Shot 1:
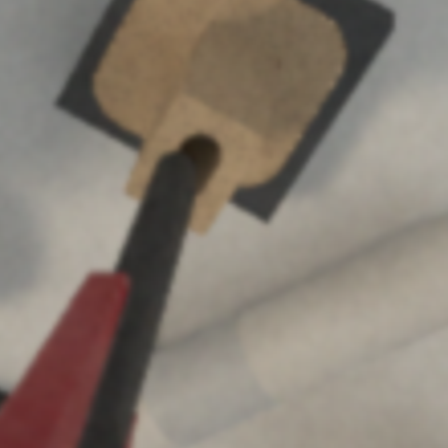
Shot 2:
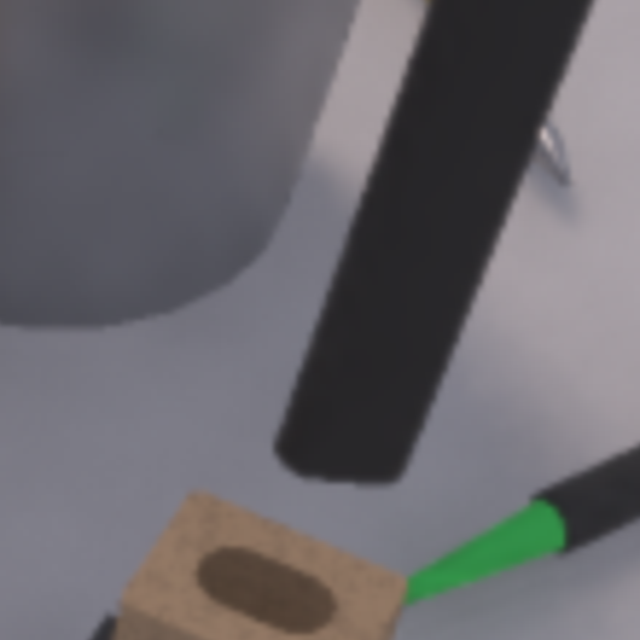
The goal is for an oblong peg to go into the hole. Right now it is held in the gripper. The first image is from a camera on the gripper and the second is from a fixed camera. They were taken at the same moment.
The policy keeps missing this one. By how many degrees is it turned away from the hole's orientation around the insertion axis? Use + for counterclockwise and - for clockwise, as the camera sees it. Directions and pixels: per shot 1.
29°
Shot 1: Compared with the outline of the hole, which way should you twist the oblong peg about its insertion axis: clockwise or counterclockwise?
Twist it clockwise.
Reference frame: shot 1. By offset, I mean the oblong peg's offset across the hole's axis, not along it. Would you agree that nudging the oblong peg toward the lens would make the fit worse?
Yes
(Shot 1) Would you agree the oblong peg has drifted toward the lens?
Yes
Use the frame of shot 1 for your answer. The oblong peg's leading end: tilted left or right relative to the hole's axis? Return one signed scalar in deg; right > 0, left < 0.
0
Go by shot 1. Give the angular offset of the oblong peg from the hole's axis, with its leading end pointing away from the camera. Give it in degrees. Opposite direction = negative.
5
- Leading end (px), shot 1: (174, 186)
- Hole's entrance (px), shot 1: (192, 166)
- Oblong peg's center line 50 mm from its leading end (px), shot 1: (132, 311)
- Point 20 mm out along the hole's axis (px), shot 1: (177, 213)
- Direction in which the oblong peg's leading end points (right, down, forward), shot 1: [0.02, -0.33, 0.94]
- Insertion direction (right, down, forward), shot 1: [0.05, -0.41, 0.91]
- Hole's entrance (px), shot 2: (266, 589)
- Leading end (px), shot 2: (340, 455)
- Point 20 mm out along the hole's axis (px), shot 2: (299, 445)
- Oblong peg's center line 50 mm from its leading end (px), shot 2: (496, 41)
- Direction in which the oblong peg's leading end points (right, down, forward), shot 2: [-0.16, 0.68, 0.71]
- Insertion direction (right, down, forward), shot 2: [-0.08, 0.71, 0.70]
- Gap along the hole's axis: 18.2 mm
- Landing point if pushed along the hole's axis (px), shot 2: (308, 586)
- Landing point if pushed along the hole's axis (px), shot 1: (189, 145)
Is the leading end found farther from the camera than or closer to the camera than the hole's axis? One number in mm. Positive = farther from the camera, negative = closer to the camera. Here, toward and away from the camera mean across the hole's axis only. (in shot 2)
1.7
